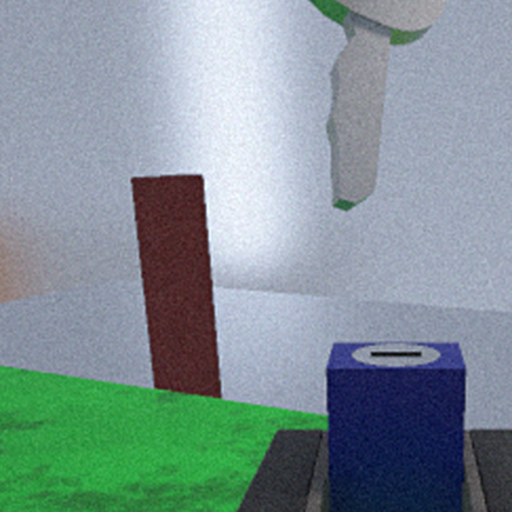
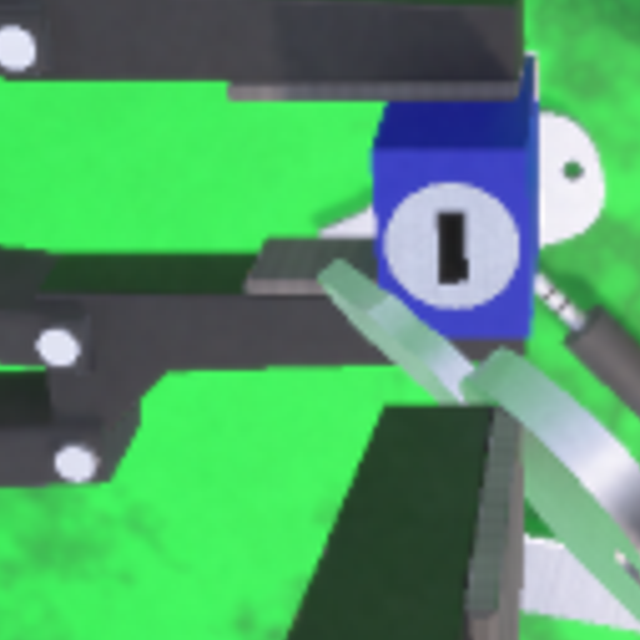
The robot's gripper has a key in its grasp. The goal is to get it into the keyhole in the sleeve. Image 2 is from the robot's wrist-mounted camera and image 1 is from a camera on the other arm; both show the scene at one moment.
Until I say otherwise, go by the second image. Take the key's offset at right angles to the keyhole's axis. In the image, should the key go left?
No
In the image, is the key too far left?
Yes
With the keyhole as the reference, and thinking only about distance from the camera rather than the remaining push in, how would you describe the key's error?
Closer to the camera than the target
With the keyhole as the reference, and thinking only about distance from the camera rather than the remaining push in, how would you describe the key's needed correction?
Further from the camera
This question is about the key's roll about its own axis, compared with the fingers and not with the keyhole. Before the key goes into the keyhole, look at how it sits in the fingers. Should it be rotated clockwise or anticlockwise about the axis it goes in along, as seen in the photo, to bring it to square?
It should be rotated clockwise.
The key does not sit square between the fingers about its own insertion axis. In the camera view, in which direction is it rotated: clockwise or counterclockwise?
Counterclockwise
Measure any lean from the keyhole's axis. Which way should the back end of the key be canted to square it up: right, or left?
It should be canted left.
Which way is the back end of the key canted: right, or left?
It's canted right.
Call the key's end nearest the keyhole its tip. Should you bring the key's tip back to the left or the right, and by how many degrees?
The right, 34°
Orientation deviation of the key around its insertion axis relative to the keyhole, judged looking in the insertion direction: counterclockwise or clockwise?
counterclockwise
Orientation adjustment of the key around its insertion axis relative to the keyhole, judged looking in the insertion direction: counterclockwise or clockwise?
clockwise
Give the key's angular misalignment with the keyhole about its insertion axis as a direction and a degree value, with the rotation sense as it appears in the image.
anticlockwise 26 deg
